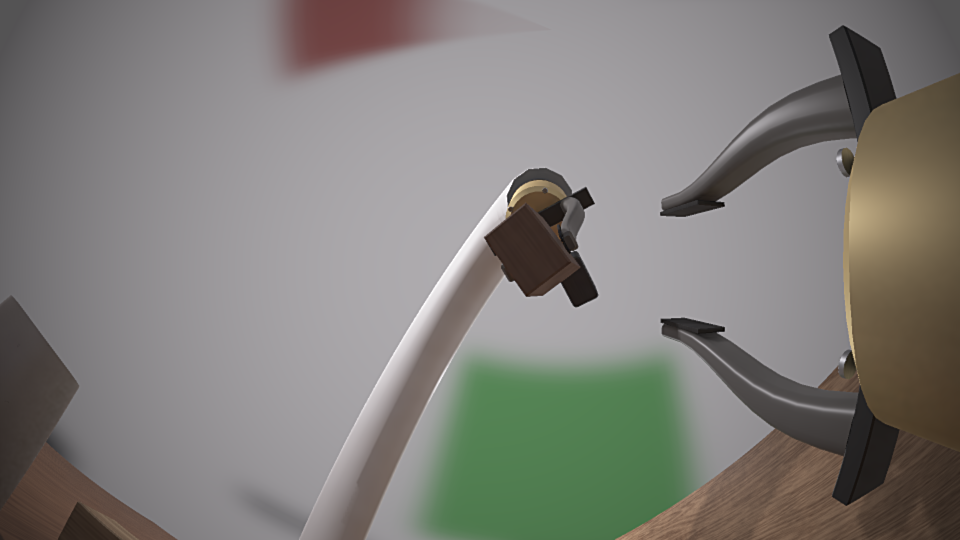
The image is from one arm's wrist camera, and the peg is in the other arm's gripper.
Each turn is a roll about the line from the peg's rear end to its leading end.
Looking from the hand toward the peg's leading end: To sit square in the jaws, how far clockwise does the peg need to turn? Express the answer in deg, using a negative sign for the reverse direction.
-10.9
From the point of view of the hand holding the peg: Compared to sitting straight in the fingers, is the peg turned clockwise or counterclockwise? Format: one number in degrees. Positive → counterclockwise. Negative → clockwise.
-10.9
